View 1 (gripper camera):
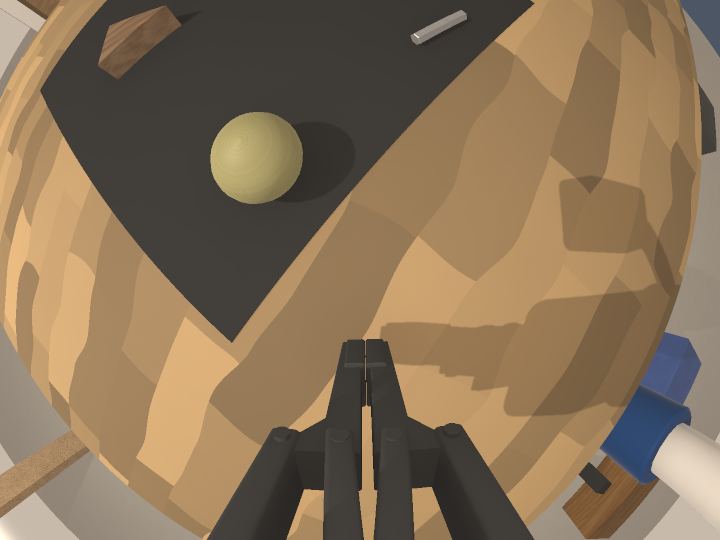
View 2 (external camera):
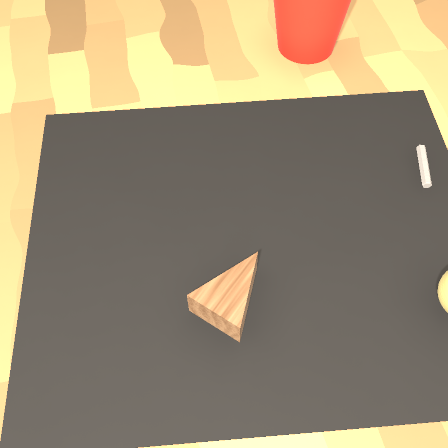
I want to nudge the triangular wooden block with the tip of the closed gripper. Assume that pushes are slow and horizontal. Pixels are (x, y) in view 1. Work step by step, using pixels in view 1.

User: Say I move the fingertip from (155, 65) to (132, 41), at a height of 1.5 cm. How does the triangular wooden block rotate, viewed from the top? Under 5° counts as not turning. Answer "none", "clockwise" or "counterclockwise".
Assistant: Center of mass: (131, 39)
The line of the push goes through the center of mass.
That leaves almost no lever to turn it.
Answer: none
